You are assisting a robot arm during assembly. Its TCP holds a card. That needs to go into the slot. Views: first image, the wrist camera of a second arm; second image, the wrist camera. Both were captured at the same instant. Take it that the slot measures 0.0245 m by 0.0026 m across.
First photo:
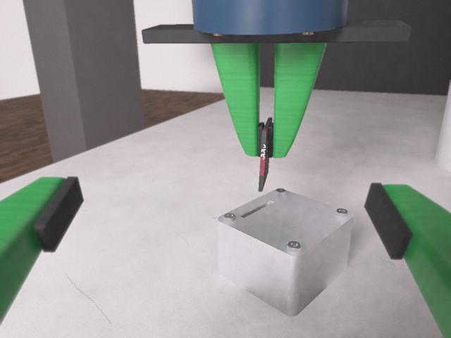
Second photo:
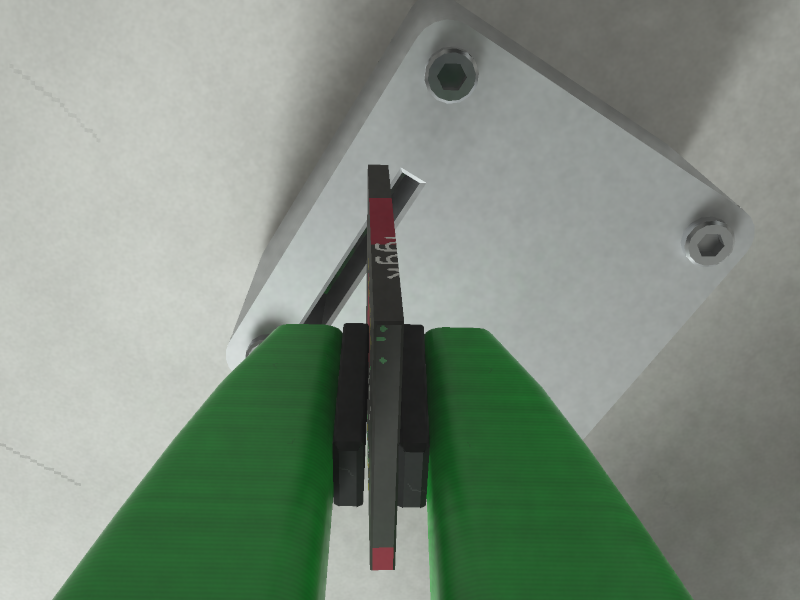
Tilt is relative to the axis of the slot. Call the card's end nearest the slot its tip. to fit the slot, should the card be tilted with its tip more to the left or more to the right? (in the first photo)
right
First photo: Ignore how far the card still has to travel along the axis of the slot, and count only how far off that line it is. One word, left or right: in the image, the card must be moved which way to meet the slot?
left
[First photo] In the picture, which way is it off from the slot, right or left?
right
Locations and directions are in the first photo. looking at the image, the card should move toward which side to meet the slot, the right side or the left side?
the left side
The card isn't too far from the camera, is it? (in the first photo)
Yes, it is.
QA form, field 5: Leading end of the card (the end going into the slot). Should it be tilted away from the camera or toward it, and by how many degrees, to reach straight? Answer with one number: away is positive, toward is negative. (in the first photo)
-4°
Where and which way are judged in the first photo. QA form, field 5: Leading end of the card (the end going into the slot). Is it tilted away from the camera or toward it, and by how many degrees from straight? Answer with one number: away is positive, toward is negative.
4°
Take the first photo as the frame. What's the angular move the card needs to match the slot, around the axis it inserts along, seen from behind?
31 degrees clockwise
